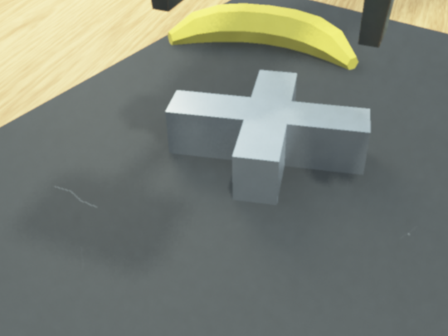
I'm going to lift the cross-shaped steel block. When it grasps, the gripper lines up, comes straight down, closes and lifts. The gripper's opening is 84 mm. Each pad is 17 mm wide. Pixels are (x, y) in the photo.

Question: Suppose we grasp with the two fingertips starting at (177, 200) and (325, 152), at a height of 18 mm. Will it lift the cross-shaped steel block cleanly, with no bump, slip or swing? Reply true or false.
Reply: false
